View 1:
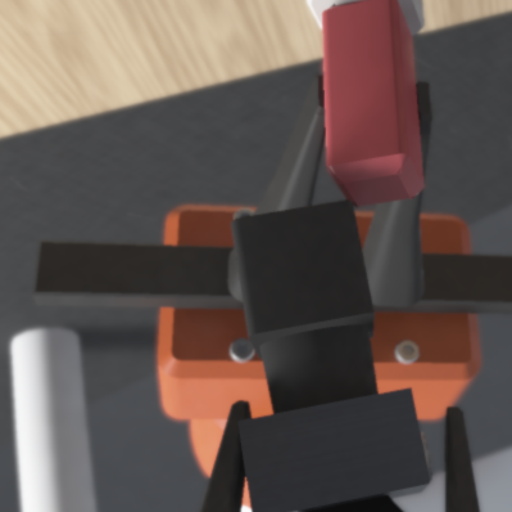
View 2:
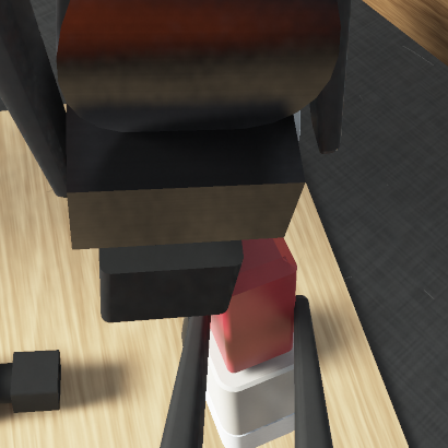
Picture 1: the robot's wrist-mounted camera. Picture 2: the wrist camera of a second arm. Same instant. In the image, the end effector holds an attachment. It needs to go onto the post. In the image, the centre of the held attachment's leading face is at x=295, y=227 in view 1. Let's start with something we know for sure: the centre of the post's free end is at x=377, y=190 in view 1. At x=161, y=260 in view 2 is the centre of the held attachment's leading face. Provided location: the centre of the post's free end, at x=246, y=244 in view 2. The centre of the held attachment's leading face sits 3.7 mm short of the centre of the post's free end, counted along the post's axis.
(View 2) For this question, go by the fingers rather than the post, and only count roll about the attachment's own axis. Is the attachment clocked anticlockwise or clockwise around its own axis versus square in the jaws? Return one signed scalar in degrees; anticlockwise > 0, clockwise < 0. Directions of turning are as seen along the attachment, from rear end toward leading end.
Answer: -1
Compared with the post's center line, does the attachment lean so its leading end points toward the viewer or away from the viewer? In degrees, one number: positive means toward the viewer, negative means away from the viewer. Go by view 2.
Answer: -7
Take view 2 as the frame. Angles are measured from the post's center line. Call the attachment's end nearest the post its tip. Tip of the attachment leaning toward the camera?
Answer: No
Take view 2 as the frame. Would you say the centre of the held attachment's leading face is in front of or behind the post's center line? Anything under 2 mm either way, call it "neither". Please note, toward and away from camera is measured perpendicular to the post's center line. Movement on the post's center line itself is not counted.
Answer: In front
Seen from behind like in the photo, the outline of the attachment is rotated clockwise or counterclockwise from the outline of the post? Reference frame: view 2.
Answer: clockwise
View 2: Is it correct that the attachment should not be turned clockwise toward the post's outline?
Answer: Yes
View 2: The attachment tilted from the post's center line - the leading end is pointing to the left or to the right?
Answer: Left
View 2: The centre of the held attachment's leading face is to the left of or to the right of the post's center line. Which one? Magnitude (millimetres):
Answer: 12 mm left
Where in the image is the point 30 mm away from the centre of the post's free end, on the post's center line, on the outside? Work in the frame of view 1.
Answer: x=389, y=395
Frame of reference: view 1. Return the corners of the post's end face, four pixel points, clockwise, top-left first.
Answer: x=338, y=182, x=400, y=171, x=414, y=199, x=355, y=208
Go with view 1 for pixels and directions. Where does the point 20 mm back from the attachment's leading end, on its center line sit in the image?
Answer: x=319, y=363
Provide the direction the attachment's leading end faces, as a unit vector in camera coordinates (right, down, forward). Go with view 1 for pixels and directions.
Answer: [-0.20, -0.94, 0.28]
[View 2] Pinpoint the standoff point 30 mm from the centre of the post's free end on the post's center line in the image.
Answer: x=240, y=111
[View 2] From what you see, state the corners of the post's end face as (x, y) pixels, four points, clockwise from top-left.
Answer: x=206, y=230, x=262, y=210, x=287, y=259, x=228, y=280
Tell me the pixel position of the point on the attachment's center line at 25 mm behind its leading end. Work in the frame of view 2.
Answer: x=172, y=169
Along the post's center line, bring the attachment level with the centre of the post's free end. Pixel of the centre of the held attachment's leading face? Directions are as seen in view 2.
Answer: x=164, y=274
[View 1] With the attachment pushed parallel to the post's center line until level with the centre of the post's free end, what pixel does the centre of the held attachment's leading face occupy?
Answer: x=294, y=204
